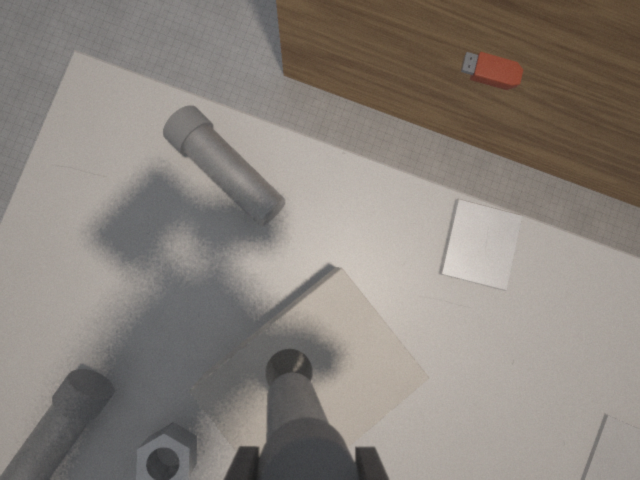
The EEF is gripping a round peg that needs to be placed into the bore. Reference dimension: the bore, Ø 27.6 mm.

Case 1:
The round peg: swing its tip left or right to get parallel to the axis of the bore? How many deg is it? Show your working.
Tip at (291, 396)
50 mm back along its center line: (299, 436)
If it were straight, that would be at (287, 445)
The difference has a component of 11.1 px right
At about 2.64 px/mm, that's 11.1 / 2.64 = 4.2 mm
Its back end leans asin(4.2 / 50) = 5° that way, so its tip points left
Answer: right, 5 degrees

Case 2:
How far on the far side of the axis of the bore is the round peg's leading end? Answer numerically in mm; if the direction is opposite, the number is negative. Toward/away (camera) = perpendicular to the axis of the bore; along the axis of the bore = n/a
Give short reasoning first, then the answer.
Tip at (291, 396), bore at (289, 372)
Gap along the axis ≈ 25.1 mm
Pushed straight in, it lands at (292, 380)
Its miss has a component of 7.8 px away from the camera
Scale that way ≈ 1.75 px/mm
Offset = 7.8 / 1.75 = 4.5 mm
Answer: 4.5

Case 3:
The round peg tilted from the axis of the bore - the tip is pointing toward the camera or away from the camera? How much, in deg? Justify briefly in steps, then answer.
Tip at (291, 396)
50 mm back along its center line: (299, 436)
If it were straight, that would be at (287, 445)
The difference has a component of 8.9 px toward the camera
At about 2.73 px/mm, that's 8.9 / 2.73 = 3.3 mm
Its back end leans asin(3.3 / 50) = 4° that way, so its tip points away from the camera
Answer: away, 4 degrees

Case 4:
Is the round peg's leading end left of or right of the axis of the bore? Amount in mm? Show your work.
Tip at (291, 396), bore at (289, 372)
Gap along the axis ≈ 25.1 mm
Pushed straight in, it lands at (292, 380)
Its miss has a component of 4.2 px right
Scale that way ≈ 1.71 px/mm
Offset = 4.2 / 1.71 = 2.5 mm
Answer: right, 2.5 mm

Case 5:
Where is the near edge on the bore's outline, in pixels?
(291, 348)

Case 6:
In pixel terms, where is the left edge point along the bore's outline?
(265, 370)

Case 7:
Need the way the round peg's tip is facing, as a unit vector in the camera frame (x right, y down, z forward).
[-0.14, 0.12, 0.98]
